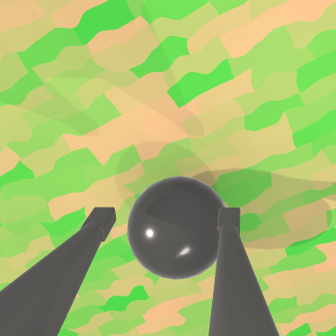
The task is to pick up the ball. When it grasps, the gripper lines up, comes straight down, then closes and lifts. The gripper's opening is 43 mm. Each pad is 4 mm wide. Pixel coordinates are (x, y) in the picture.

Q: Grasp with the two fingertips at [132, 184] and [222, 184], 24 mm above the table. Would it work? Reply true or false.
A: false
